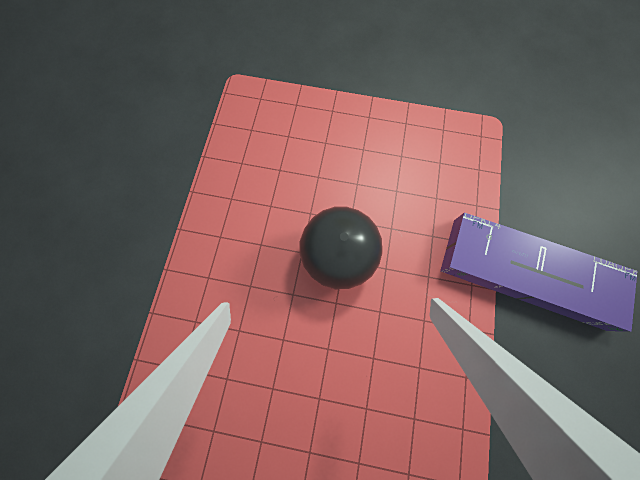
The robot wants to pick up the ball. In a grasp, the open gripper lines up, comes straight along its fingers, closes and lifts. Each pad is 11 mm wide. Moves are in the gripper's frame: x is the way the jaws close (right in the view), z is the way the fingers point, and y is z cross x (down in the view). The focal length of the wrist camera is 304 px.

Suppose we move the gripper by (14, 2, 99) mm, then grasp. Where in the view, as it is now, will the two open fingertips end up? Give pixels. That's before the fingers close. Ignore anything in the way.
(281, 253) and (402, 251)

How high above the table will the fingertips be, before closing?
46 mm

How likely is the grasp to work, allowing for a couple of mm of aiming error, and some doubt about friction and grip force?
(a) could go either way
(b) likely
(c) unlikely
a
